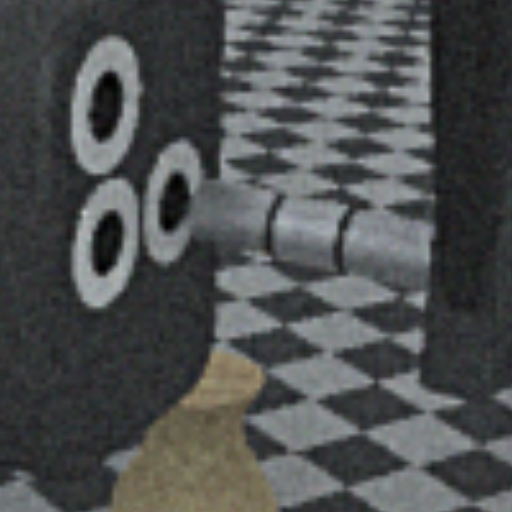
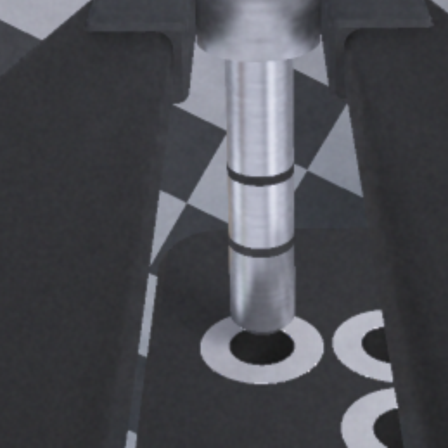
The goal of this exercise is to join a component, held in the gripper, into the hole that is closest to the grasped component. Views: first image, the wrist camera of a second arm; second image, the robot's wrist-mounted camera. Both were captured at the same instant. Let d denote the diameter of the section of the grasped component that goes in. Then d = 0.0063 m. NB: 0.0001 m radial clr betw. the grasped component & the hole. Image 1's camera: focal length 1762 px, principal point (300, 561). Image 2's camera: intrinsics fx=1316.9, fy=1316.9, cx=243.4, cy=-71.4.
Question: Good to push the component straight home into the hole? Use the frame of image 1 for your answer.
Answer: Yes. It's lined up and straight, so slide it straight in.
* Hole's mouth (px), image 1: (173, 202)
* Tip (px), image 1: (196, 208)
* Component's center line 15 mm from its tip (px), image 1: (332, 236)
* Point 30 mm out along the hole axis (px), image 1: (450, 261)
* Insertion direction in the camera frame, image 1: [-0.91, -0.26, 0.34]
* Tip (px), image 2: (262, 321)
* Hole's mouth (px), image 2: (261, 346)
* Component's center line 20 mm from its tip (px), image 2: (260, 137)
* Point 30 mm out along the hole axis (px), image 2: (257, 65)
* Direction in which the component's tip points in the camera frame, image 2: [0.02, 0.96, 0.28]
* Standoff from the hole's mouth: 2.8 mm
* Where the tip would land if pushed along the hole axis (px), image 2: (263, 346)
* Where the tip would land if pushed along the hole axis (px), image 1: (172, 202)
